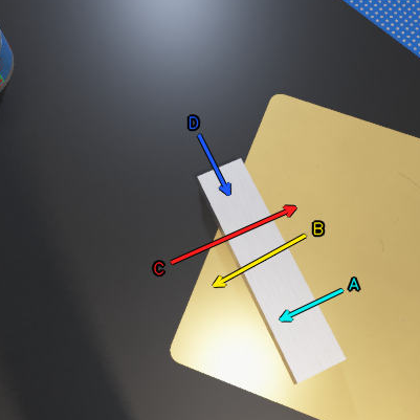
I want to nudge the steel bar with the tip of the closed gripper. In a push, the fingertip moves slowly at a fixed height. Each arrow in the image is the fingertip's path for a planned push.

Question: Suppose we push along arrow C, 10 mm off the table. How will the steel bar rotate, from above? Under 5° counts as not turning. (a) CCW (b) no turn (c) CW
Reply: c
